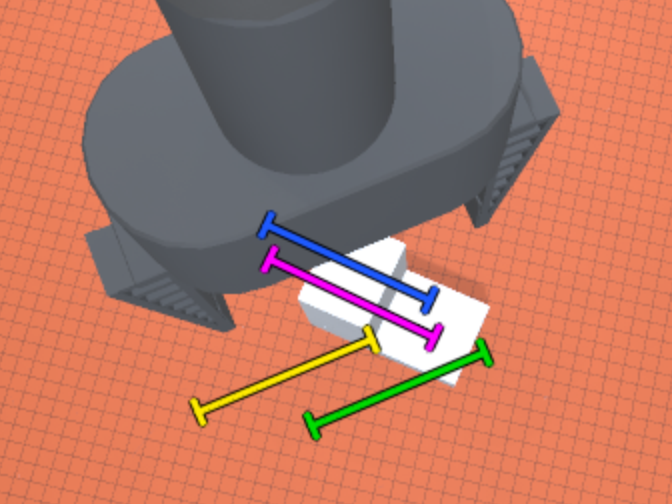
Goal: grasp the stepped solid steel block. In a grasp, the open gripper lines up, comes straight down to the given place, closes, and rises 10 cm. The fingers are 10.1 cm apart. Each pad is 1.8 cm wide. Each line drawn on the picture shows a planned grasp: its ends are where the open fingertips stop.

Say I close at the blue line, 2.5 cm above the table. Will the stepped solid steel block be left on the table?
No.
